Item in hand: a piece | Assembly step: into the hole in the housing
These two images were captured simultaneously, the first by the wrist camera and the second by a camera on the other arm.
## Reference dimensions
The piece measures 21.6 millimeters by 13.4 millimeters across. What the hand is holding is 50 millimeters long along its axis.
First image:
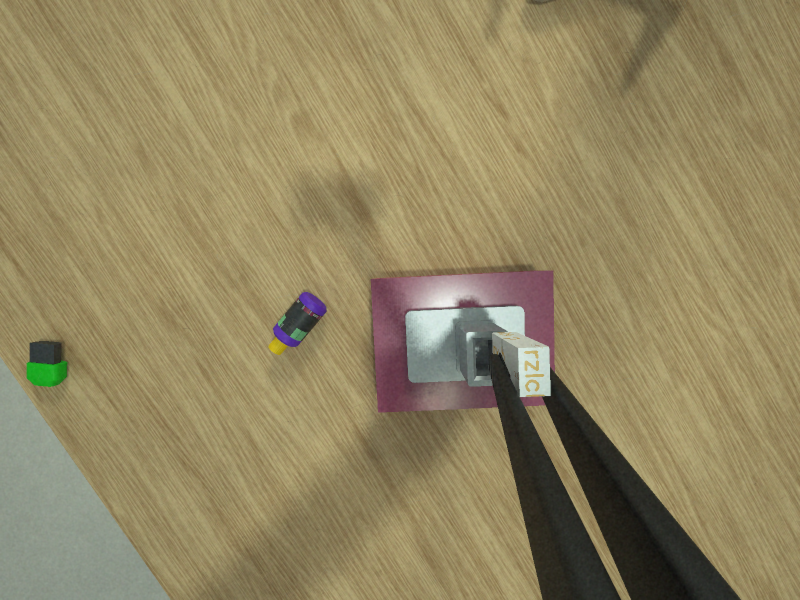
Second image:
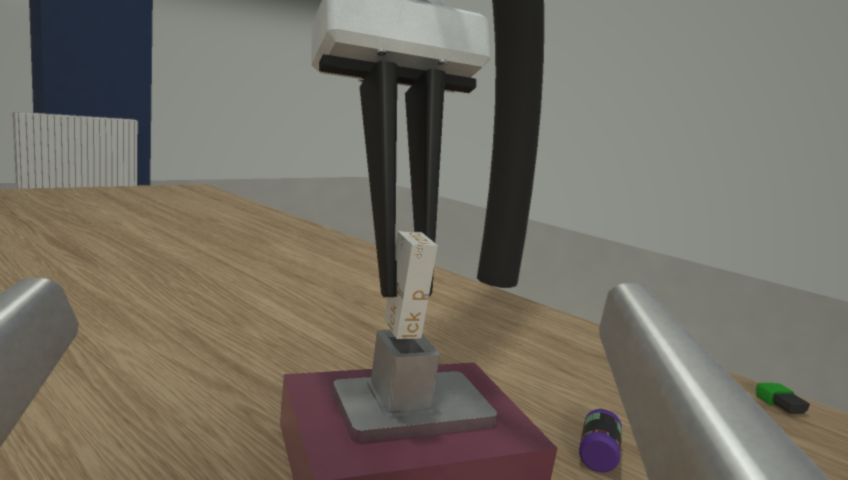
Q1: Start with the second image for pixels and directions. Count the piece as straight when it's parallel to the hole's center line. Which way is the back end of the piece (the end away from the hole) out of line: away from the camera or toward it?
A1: Toward it
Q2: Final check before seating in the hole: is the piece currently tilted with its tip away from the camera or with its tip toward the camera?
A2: It is tilted with its tip 2° away from the camera.
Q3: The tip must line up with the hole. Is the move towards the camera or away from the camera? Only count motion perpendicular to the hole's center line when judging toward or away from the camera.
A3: Away
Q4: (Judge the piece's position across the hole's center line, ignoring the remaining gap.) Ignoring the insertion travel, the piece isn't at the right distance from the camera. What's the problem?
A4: It's too close to the camera.
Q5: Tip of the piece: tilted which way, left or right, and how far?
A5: 2° to the left
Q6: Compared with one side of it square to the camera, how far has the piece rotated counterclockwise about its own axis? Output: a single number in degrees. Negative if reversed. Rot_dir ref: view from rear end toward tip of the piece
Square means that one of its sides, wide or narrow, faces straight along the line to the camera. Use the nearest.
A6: 23
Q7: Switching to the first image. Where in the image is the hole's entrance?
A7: (488, 358)
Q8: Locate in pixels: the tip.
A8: (504, 350)
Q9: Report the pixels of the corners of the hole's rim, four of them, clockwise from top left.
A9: (475, 341), (499, 340), (500, 376), (477, 377)
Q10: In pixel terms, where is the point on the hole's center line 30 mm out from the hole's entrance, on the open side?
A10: (501, 372)
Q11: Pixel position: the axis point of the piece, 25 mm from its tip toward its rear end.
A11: (517, 360)
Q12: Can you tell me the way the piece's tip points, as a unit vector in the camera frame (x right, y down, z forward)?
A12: [0.03, -0.04, 1.00]
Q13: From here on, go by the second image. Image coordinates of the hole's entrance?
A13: (407, 342)
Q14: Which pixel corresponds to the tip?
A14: (402, 329)
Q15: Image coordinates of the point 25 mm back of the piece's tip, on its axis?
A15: (409, 284)
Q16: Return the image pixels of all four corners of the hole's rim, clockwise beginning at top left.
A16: (388, 333), (412, 333), (426, 350), (402, 351)
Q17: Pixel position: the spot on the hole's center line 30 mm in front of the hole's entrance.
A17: (414, 290)
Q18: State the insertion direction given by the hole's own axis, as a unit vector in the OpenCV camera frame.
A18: [-0.13, 0.96, 0.24]
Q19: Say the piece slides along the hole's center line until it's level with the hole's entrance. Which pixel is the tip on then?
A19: (399, 348)
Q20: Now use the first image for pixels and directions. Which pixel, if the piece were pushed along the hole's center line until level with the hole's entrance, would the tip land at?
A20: (499, 346)
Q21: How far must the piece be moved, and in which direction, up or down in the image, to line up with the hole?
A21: 7.3 mm down
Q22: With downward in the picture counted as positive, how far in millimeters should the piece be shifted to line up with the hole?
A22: +7.3 mm
